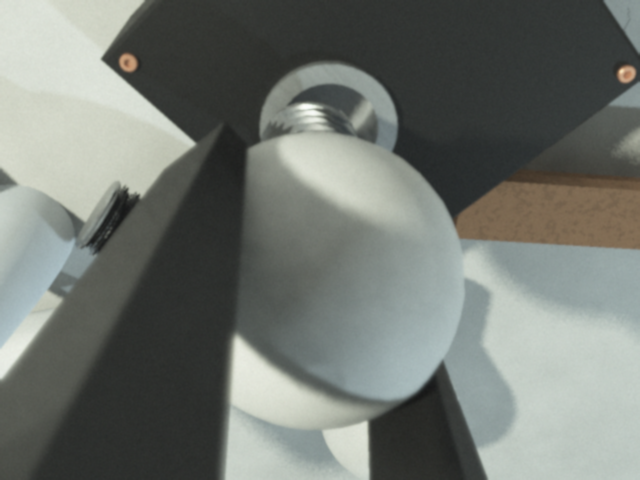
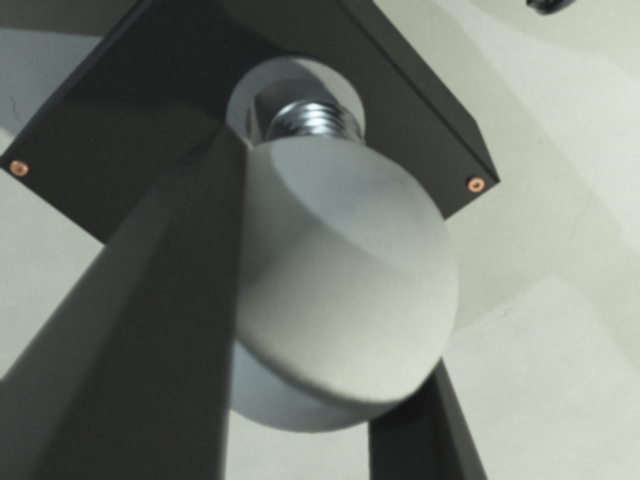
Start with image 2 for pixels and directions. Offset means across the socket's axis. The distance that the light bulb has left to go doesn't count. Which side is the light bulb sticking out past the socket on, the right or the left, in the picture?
right
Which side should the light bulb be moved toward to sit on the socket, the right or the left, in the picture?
left
